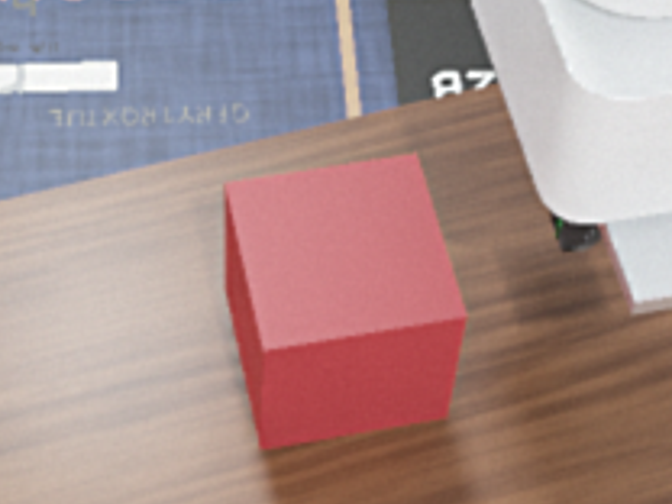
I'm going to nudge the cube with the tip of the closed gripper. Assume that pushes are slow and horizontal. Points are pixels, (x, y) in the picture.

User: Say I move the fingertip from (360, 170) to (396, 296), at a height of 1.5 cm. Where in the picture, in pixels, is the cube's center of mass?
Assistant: (338, 302)

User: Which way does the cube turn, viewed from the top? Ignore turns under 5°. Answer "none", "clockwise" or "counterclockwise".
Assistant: clockwise
